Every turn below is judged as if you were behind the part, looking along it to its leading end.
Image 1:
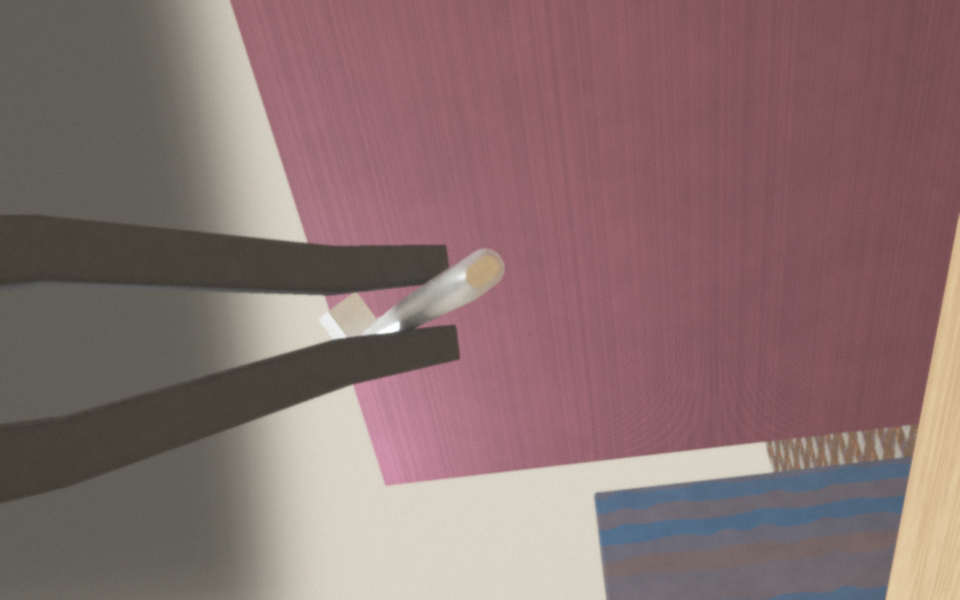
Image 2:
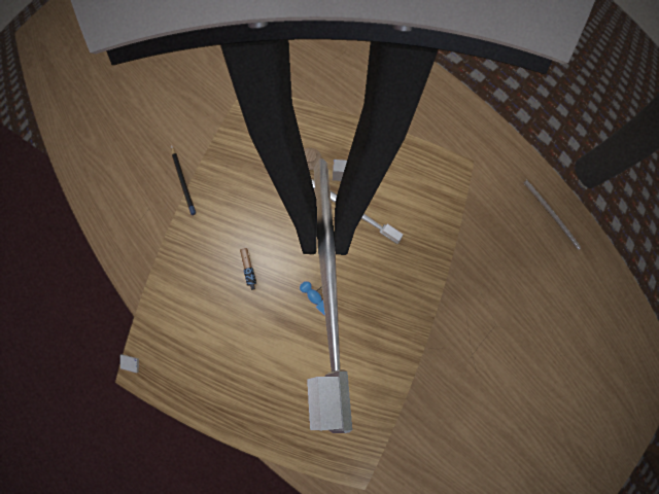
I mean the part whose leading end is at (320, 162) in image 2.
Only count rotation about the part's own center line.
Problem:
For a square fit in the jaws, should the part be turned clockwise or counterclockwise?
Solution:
counterclockwise
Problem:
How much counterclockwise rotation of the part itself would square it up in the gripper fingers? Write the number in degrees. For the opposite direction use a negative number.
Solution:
+30
